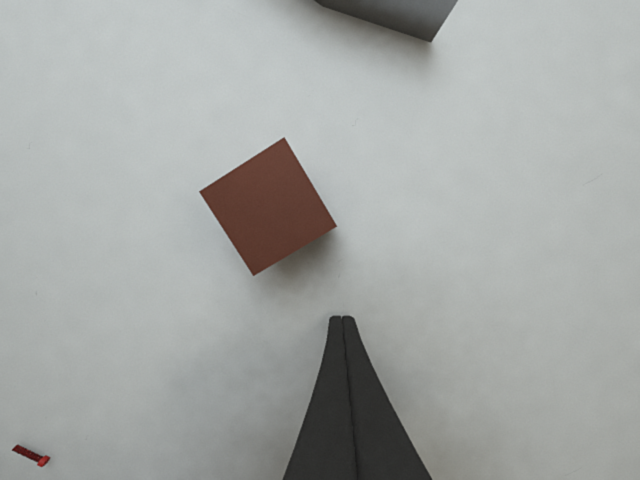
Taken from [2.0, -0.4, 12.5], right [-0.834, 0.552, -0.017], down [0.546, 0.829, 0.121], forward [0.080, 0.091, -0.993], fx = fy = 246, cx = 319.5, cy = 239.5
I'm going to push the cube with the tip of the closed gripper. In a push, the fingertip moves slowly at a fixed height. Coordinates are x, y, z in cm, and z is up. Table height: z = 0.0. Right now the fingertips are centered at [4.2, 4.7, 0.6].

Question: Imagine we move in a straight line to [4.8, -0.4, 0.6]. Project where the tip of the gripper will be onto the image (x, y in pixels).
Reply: [275, 241]

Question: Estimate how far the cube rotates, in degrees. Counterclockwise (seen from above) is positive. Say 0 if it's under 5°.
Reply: -18
